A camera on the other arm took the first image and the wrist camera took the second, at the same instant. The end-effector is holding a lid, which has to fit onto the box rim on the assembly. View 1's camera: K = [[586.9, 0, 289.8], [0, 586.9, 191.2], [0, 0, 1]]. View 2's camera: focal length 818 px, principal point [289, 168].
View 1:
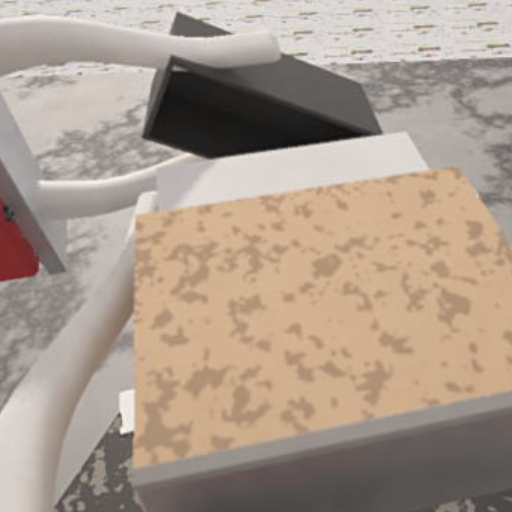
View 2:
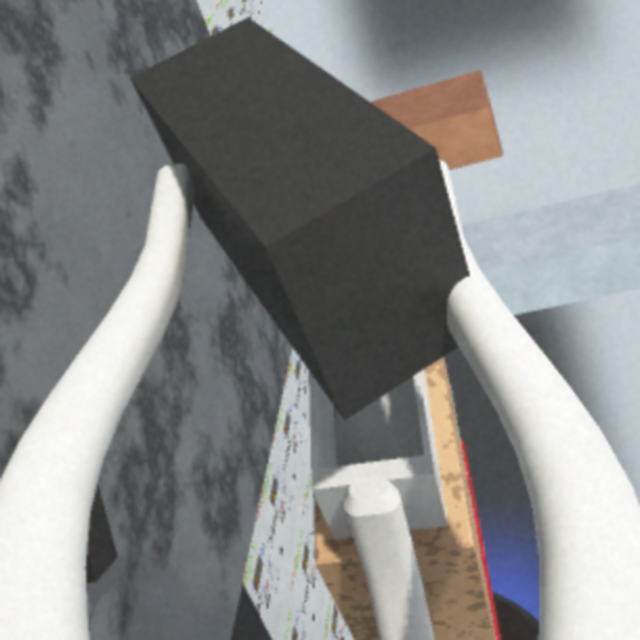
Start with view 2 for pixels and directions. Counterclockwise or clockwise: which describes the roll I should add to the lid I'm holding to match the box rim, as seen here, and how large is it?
Clockwise, 27.2°.
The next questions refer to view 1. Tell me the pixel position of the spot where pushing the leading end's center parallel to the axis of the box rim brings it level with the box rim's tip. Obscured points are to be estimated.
[282, 192]
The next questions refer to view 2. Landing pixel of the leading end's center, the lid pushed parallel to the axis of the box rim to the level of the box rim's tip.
[347, 346]
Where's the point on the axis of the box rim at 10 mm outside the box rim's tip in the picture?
[349, 306]
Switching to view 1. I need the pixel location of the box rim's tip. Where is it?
[286, 183]
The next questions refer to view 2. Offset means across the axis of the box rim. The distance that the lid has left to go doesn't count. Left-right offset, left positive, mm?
2.8 mm
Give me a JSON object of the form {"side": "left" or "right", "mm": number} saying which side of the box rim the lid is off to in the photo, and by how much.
{"side": "left", "mm": 2.8}
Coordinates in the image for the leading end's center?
[320, 266]
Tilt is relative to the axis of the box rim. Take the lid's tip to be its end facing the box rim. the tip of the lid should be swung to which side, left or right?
left
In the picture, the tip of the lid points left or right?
right
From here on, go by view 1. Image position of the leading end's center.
[266, 137]
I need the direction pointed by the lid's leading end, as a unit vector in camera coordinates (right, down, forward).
[0.11, 0.59, -0.80]
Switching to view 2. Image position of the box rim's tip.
[360, 339]
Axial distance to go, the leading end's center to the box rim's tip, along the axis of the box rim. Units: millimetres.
23.0 mm
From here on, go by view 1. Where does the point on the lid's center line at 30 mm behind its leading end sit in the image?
[258, 87]
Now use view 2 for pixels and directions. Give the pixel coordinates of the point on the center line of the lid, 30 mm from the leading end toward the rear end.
[262, 124]
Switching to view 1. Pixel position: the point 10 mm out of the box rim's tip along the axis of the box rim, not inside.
[278, 158]
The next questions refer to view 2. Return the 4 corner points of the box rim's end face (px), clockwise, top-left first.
[305, 240], [397, 224], [434, 473], [311, 489]
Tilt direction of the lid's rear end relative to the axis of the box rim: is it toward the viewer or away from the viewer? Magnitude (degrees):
Away, 5.6°
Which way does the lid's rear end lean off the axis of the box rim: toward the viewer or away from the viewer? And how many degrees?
Away, 5.6°
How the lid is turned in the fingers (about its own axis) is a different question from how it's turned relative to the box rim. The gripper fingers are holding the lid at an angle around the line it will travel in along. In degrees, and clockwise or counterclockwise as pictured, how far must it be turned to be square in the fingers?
25.9 degrees, clockwise
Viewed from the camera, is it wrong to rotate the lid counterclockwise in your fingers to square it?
Yes
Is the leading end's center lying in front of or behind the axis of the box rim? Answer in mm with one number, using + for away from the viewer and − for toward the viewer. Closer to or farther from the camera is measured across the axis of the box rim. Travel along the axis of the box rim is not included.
-0.6
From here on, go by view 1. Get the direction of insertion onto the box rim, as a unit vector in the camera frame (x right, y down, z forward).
[0.19, 0.64, -0.75]
